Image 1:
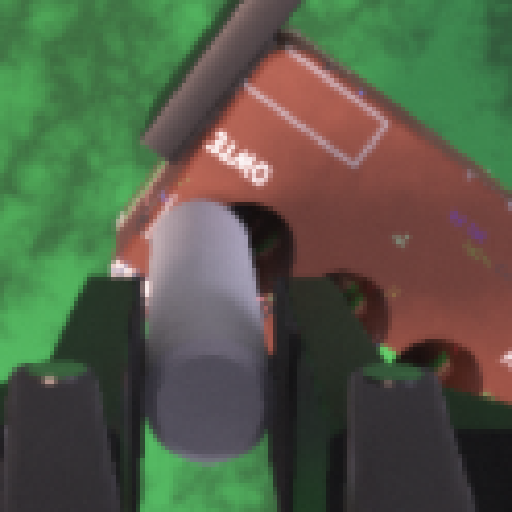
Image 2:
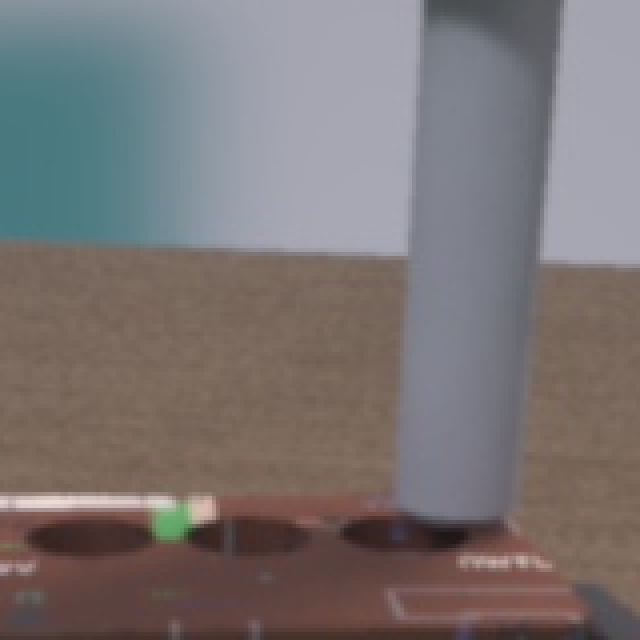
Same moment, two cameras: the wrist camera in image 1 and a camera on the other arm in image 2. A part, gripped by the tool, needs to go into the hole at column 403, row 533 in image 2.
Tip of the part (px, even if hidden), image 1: [198, 245]
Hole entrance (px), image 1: [245, 251]
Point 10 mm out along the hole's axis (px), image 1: [248, 270]
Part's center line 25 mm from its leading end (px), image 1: [202, 294]
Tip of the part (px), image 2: [454, 514]
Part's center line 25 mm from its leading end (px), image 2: [471, 284]
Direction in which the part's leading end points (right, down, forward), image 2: [-0.01, 0.93, 0.37]
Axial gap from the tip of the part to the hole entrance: 1.3 mm
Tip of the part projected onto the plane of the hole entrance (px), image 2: [453, 525]
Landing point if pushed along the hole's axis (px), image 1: [198, 243]
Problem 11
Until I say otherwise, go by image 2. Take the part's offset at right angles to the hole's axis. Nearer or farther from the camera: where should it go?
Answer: nearer
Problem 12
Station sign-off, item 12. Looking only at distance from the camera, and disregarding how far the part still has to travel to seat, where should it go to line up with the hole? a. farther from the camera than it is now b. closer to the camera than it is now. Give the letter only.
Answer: b
